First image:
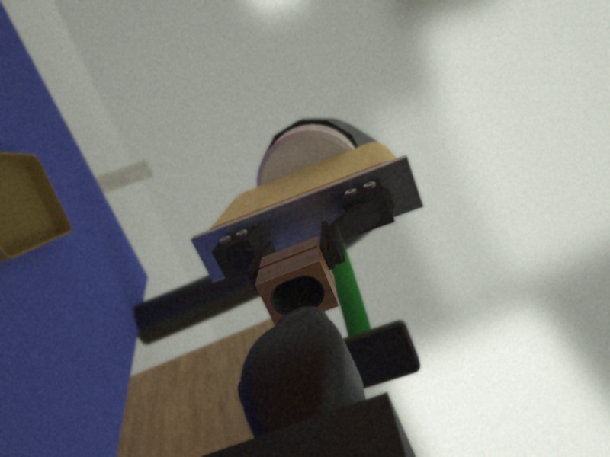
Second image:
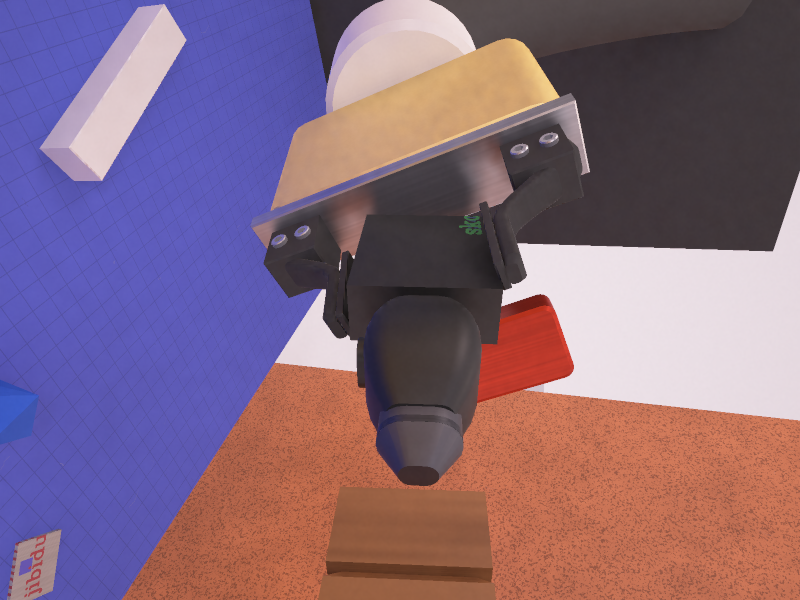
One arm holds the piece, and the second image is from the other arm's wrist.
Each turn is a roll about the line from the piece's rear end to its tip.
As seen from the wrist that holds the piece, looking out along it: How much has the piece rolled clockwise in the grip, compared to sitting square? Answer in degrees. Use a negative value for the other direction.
-22
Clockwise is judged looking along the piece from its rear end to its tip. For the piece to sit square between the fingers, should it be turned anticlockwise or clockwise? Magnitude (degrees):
22° clockwise
